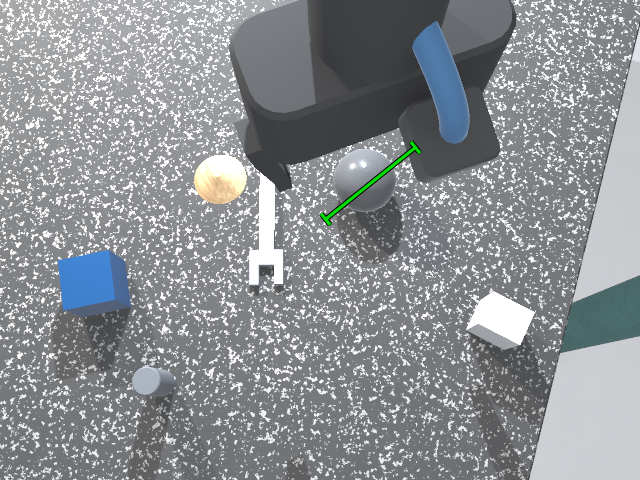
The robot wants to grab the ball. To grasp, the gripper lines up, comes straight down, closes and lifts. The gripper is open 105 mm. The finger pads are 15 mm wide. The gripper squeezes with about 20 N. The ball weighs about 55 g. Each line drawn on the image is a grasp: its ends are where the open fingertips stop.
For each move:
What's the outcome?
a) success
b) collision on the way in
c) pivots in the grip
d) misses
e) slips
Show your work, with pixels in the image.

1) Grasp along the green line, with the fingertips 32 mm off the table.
Open fingertips: [325, 219] and [415, 147]
Way in: clear.
The fingers overlap it by 24 mm from their tips.
Width at the pads: 54 mm
Once gripped, the pads press on it about 10° from head-on.
Weight: about 55 g
Center of mass: [364, 180], 6 mm horizontally from the middle of where it's gripped
The pads can hold that.
Answer: a
